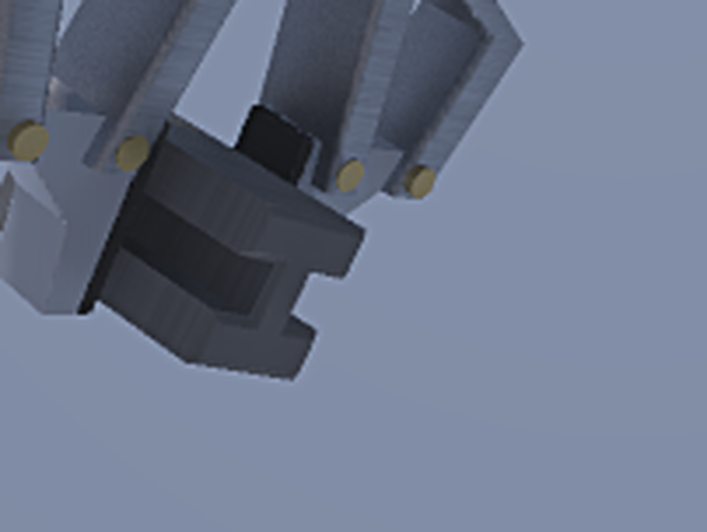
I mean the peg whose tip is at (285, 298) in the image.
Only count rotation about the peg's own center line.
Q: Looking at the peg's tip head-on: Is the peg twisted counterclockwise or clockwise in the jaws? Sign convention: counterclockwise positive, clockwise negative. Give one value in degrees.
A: -8.3
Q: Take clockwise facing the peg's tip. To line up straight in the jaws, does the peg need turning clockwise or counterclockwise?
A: Counterclockwise
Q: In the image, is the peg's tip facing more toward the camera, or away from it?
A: Toward
